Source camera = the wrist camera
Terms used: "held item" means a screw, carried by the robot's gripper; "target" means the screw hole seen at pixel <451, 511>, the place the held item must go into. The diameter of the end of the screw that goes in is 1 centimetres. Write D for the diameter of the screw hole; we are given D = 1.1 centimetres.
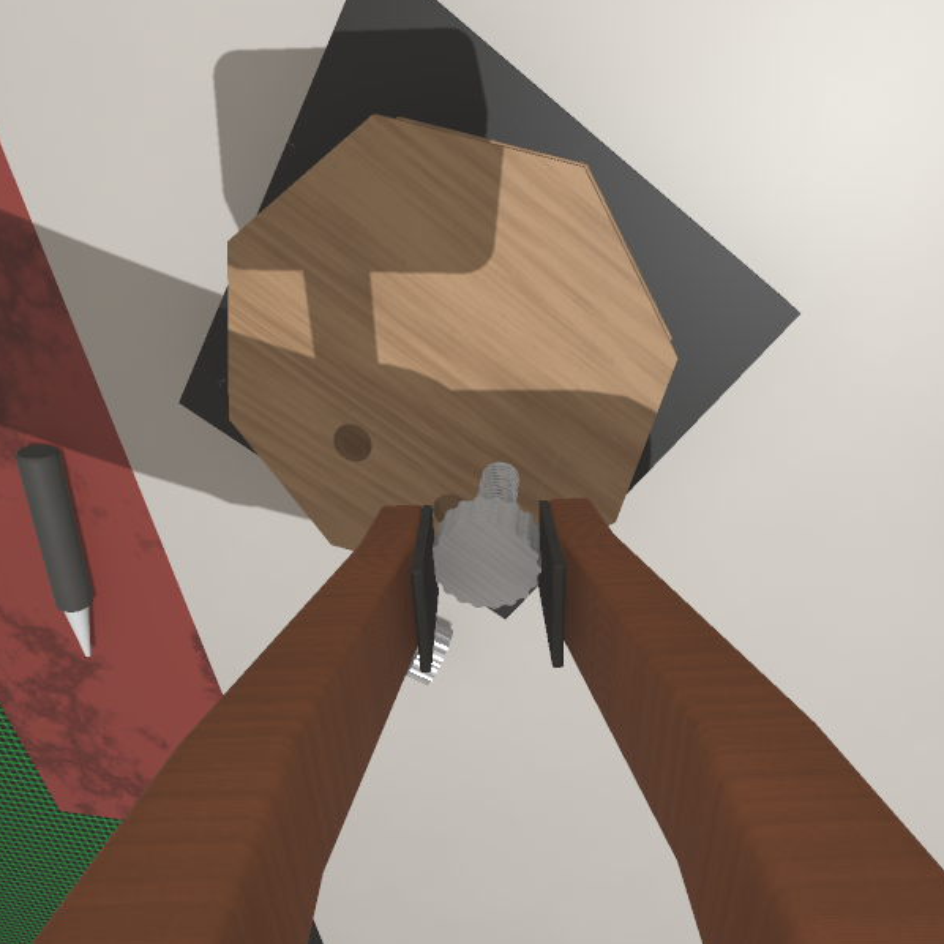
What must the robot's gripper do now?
Tilt the screw's tail end 5° left and 5° to the near side, pivoting on its tip. Move the screw 9.1 mm left and 20.0 mm to the far side. Then push it straight in.

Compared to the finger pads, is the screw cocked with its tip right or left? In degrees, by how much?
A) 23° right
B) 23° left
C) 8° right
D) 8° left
C
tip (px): [500, 477]
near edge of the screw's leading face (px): [507, 462]
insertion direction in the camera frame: [0.17, -0.53, 0.83]
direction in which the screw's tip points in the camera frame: [0.12, -0.62, 0.78]
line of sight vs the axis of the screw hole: 31°
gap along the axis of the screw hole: 9.1 mm
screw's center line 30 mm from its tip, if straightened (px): [481, 535]
